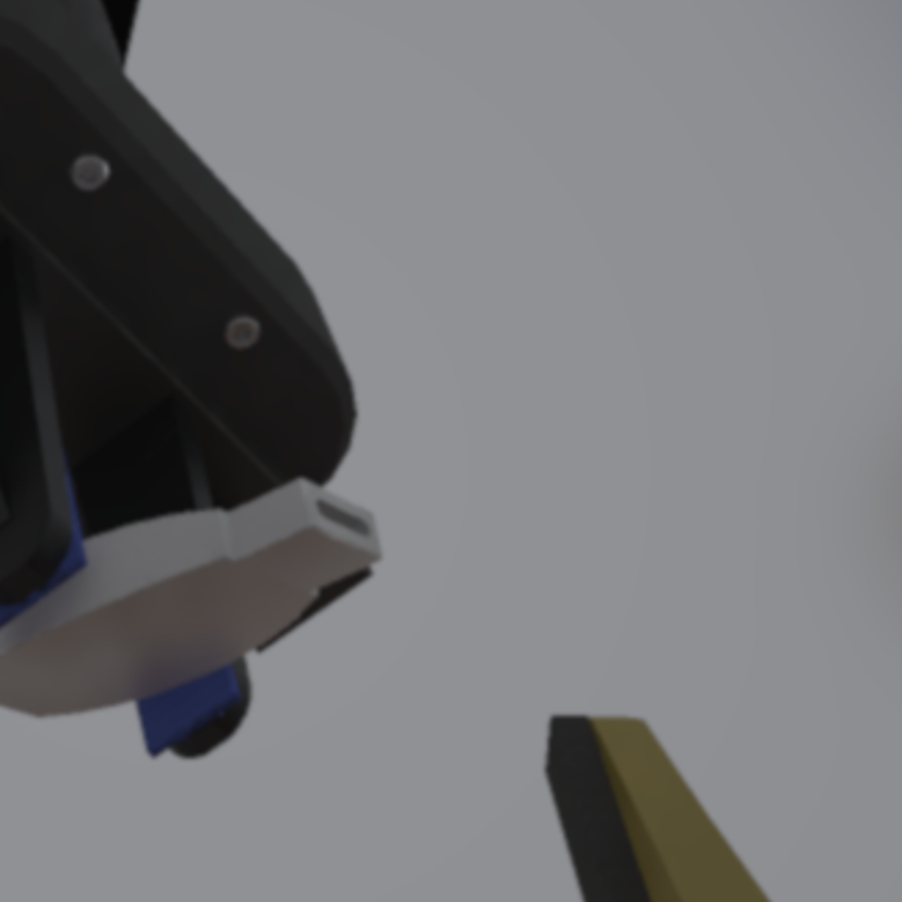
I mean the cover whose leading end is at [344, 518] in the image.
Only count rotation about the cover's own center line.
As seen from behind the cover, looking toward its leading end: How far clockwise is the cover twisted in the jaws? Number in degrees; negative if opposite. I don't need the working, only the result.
+20

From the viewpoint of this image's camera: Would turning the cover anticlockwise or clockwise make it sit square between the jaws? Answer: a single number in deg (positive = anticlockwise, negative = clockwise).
-20

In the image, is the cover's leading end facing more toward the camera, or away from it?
Toward

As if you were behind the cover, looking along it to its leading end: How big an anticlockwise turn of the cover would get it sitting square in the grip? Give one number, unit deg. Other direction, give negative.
+20

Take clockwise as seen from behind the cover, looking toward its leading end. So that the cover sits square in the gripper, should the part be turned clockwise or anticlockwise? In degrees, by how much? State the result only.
20° anticlockwise
